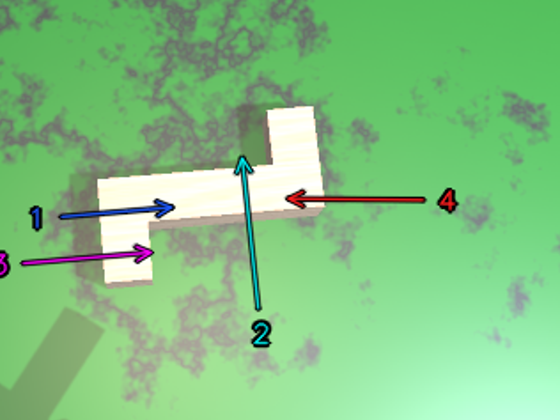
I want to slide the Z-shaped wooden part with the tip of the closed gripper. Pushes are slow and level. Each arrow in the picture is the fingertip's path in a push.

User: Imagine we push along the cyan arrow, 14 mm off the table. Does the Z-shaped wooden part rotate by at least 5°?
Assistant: Yes
